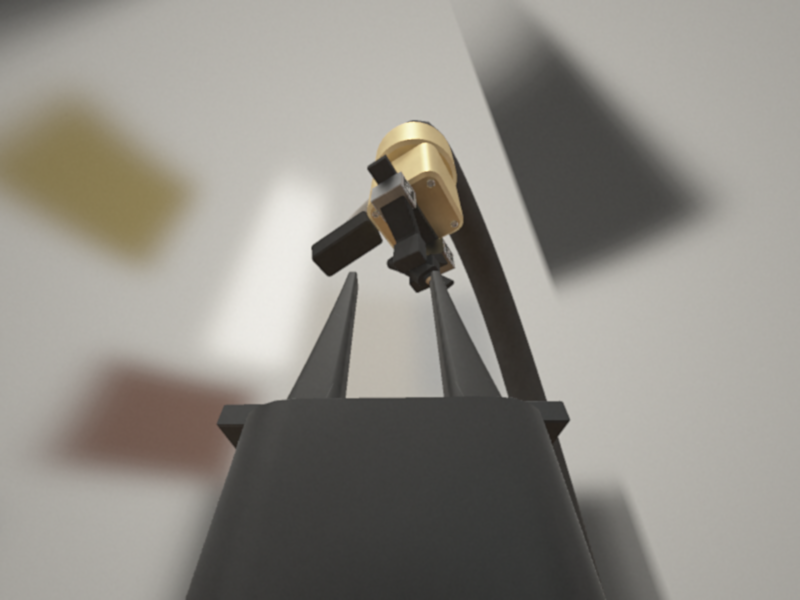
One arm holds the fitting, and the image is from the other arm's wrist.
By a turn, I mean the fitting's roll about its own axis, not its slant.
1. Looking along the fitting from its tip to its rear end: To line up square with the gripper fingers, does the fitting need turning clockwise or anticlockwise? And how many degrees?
anticlockwise, 13°

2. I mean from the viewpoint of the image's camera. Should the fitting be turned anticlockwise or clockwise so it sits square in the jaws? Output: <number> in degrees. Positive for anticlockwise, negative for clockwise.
13

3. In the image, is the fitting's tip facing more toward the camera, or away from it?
toward
